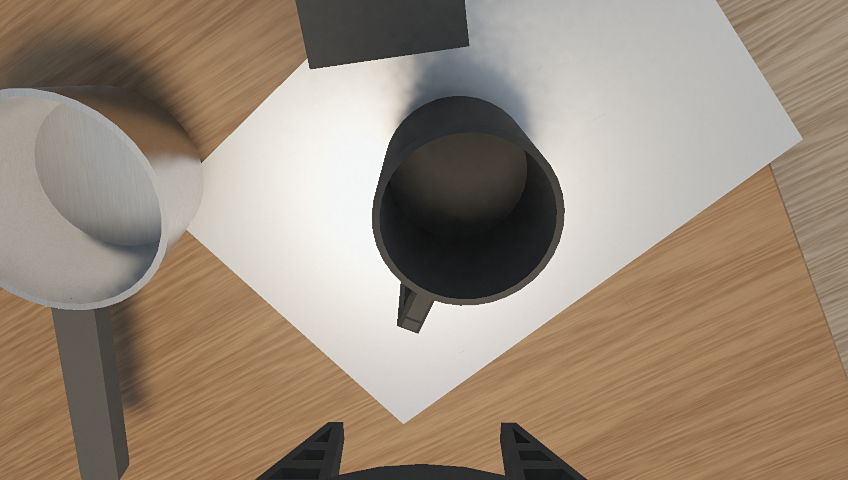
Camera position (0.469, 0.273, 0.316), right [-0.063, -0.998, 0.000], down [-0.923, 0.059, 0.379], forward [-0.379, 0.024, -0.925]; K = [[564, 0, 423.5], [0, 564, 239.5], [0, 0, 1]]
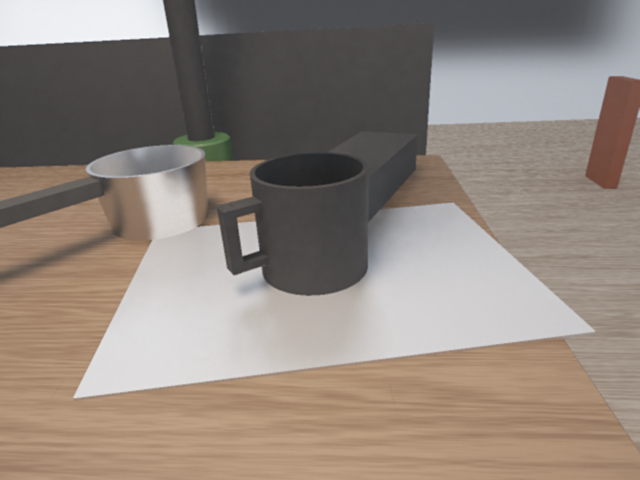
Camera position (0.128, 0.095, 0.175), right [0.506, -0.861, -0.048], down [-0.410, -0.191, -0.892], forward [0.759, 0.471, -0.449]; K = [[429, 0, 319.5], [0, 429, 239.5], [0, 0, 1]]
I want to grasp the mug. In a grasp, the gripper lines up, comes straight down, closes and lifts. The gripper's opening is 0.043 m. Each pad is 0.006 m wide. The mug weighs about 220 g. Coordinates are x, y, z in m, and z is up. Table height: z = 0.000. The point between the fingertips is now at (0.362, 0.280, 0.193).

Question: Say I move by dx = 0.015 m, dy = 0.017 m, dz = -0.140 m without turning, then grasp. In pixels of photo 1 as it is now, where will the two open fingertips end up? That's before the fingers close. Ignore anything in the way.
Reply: (342, 213) and (429, 213)

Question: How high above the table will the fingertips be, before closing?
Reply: 0.053 m

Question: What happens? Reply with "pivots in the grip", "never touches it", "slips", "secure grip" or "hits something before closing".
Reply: secure grip
